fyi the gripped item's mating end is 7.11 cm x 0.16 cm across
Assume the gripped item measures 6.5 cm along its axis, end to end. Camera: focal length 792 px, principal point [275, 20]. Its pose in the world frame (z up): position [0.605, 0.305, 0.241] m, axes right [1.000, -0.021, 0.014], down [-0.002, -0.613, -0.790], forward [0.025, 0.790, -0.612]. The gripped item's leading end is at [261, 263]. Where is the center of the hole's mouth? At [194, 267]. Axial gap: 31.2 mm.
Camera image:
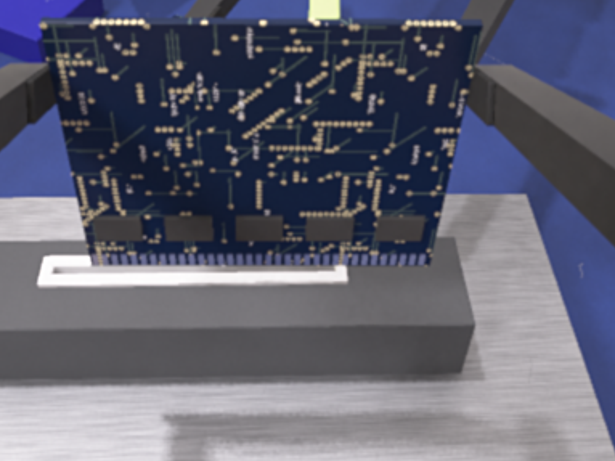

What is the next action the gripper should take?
Shift the gripped item 15.4 mm to the left and 21.8 mm away from the viewer. Then guide it straight in.
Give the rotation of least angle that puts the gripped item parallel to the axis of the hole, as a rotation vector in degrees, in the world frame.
[0, 0, 0]
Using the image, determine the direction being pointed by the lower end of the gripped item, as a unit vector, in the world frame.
[0.00, 0.00, -1.00]
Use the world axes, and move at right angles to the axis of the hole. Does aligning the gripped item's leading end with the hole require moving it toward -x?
yes
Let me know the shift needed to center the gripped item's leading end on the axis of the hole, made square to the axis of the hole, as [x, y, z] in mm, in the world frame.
[-16.8, 20.7, 0.0]
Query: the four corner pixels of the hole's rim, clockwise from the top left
[55, 265], [332, 262], [333, 270], [53, 273]
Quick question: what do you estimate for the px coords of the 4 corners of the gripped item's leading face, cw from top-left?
[99, 259], [422, 259], [423, 266], [98, 266]
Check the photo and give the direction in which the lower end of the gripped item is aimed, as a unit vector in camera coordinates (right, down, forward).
[-0.01, 0.79, 0.61]
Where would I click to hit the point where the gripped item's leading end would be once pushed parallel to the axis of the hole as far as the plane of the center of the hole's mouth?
[260, 342]
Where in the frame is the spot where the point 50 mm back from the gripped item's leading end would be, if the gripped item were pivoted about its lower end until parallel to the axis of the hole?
[262, 88]
